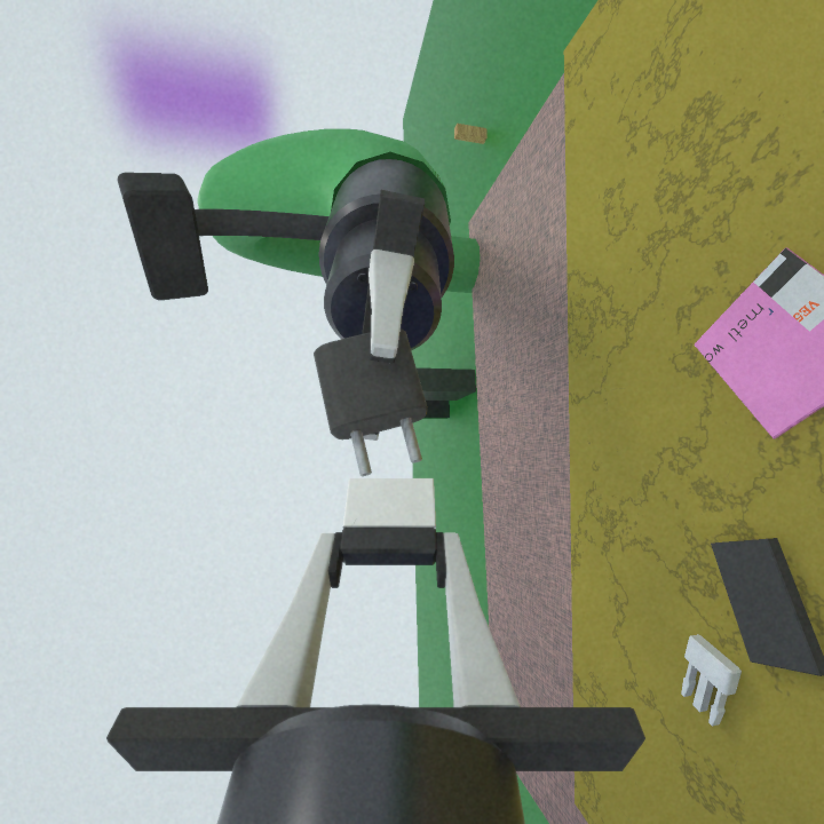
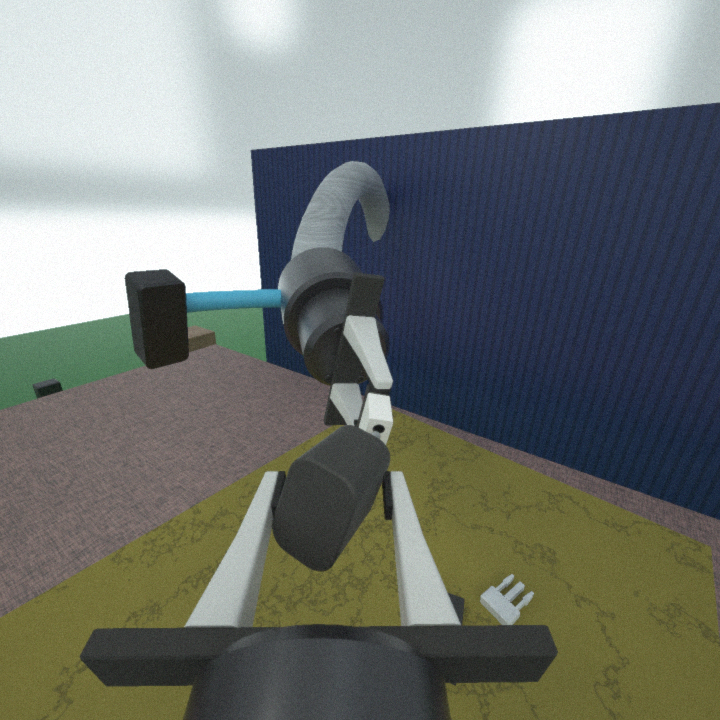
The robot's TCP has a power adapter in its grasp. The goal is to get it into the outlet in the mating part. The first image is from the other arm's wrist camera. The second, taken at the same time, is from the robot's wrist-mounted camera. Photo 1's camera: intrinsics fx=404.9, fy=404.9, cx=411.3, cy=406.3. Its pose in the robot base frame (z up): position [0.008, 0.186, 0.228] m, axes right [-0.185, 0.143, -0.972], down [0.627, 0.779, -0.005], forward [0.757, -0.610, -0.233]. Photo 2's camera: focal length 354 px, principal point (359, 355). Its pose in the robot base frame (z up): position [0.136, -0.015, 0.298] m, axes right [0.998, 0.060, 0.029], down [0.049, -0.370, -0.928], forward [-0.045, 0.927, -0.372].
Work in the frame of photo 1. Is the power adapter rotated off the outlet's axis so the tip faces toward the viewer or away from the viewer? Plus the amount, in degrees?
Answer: Away, 28 deg

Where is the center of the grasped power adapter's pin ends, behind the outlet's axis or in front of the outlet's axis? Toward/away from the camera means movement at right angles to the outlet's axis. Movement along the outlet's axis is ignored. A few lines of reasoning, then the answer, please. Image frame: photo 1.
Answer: Photo 1: tip at (391, 468), outlet at (391, 486)
Photo 2: tip at (369, 453), outlet at (373, 444)
Let g be the gap along the axis, d the offset away from photo 1's camera, and s the offset to the right in photo 1
s ≈ -0.3 mm
In photo 1 it looks 6.5 mm out along the axis: 0.84 g - 0.54 d = 6.5
In photo 2 it looks -2.3 mm across the axis (right is positive): 0.98 d - 0.21 s = -2.3
Solving: g = 6.2 mm, d = -2.4 mm
So: In front

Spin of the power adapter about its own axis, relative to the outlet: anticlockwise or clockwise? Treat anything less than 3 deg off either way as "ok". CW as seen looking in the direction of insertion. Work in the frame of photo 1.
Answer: Clockwise

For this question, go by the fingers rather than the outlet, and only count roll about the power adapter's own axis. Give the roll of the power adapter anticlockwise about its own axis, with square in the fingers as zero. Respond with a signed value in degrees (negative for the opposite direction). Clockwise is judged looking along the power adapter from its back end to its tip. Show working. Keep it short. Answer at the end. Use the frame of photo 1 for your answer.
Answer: Across its tip, its midline runs from (360, 476) to (422, 460)
Square in the fingers, that would run from (361, 475) to (420, 462)
So it's rolled about 20° clockwise
So: -20

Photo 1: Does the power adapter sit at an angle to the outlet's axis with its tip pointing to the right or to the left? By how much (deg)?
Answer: Right, 16 deg
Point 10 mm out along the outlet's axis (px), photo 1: (392, 464)
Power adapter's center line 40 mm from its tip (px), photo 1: (366, 368)
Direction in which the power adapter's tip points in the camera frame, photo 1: [0.26, 0.93, -0.25]
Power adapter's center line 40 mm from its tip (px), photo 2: (324, 501)
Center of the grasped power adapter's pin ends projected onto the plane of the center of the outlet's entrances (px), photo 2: (368, 443)
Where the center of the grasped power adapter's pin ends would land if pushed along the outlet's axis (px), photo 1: (391, 483)
